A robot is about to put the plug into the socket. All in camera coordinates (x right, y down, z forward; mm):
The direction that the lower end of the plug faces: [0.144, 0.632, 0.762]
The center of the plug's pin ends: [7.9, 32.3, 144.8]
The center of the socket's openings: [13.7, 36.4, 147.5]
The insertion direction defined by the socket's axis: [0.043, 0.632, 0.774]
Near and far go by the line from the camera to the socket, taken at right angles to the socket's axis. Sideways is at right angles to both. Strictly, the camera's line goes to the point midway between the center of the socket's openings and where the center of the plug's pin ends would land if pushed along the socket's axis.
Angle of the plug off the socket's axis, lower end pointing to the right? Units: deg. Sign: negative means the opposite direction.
6

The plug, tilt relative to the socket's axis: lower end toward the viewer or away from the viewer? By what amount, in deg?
0 deg

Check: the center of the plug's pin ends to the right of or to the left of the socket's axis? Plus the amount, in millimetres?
5.6 mm left

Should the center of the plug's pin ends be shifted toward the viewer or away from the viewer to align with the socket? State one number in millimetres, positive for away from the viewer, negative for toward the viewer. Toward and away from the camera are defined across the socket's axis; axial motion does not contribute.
-1.0
